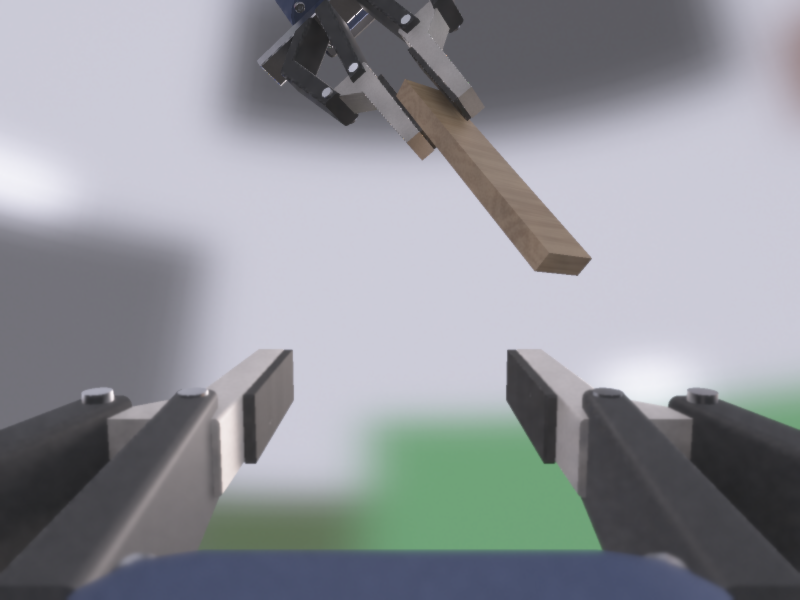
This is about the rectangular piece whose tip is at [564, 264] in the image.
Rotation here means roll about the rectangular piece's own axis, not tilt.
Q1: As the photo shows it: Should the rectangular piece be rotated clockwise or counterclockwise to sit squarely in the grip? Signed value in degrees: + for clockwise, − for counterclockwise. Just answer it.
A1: 27
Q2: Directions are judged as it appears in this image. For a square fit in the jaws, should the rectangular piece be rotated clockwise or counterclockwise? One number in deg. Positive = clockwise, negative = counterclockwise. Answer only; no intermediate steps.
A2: 27
